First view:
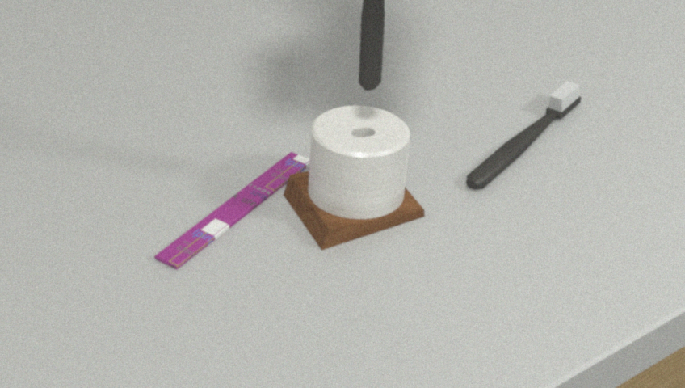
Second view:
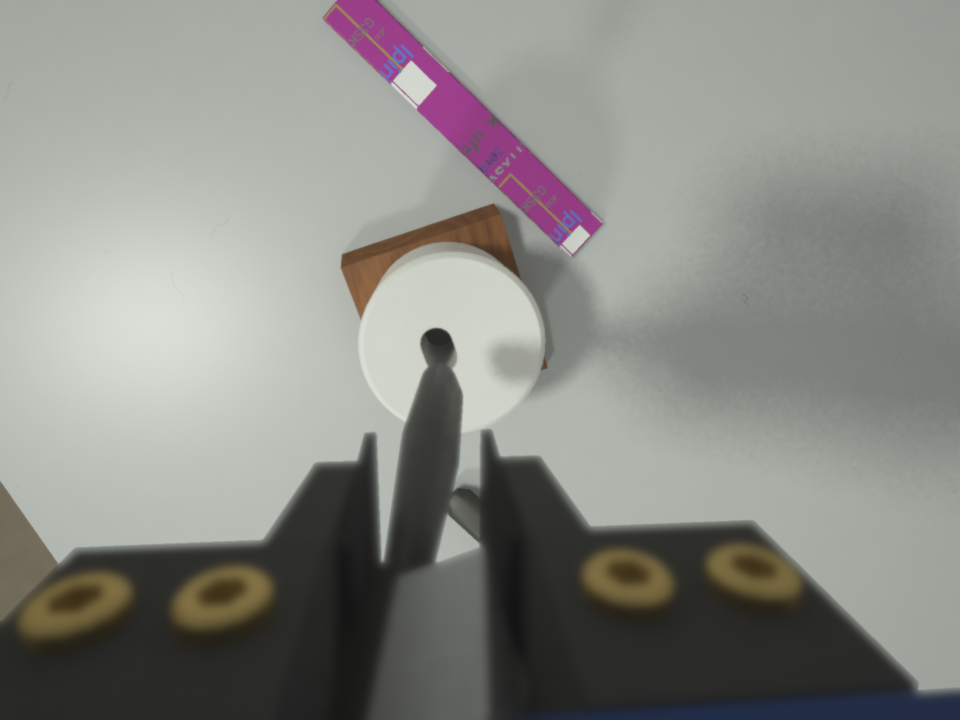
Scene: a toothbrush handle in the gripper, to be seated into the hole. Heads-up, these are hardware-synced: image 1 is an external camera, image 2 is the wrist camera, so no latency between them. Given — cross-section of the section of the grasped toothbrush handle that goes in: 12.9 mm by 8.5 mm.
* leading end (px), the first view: (369, 87)
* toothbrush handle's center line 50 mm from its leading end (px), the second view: (428, 461)
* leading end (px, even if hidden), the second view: (443, 384)
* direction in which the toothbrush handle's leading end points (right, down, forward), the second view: [-0.01, -0.22, 0.98]
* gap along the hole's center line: 28.1 mm
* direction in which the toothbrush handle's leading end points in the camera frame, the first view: [-0.03, 0.79, 0.62]
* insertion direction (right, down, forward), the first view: [-0.06, 0.83, 0.55]

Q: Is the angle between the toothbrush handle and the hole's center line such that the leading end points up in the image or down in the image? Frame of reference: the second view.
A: down

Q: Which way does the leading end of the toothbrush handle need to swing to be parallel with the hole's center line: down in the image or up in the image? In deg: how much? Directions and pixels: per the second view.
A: up, 2 deg
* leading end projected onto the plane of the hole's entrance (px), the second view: (440, 356)
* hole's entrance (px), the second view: (438, 350)
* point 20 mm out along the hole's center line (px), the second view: (440, 369)

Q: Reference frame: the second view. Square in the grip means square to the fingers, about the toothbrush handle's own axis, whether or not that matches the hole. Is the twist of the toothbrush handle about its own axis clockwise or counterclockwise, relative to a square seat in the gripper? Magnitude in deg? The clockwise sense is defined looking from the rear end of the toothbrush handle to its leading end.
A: counterclockwise, 21 deg
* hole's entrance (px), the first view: (363, 132)
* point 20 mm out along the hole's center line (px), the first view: (365, 100)
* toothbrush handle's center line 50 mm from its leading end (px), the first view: (373, 6)
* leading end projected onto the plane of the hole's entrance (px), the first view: (366, 132)

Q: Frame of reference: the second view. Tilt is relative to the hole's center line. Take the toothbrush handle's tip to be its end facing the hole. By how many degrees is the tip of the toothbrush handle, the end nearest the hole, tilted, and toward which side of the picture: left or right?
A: 4° to the right

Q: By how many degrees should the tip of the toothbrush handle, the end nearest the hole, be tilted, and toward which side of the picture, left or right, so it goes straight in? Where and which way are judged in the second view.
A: 4° to the left

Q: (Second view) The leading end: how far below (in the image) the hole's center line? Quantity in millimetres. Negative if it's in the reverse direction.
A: +1.7

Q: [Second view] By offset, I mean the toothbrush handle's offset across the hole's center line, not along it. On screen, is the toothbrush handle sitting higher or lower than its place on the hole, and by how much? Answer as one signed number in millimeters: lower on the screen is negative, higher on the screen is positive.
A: -1.7 mm
